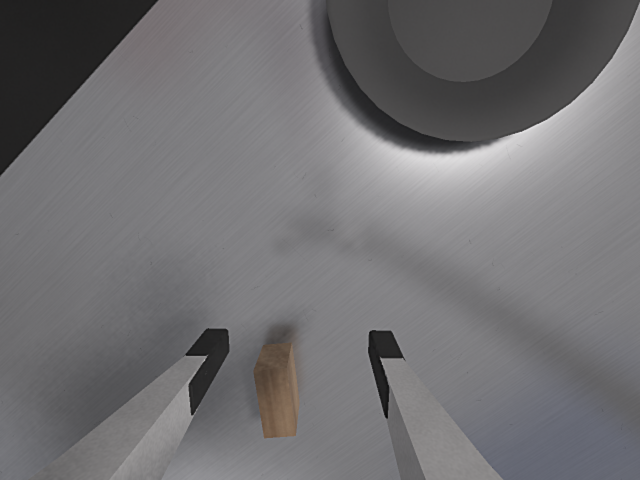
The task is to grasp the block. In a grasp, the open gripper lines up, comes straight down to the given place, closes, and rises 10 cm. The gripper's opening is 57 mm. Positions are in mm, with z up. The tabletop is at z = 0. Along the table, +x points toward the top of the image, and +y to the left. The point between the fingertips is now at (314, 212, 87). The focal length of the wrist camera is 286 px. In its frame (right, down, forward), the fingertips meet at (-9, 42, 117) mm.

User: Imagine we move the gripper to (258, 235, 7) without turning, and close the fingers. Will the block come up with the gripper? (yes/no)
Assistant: yes
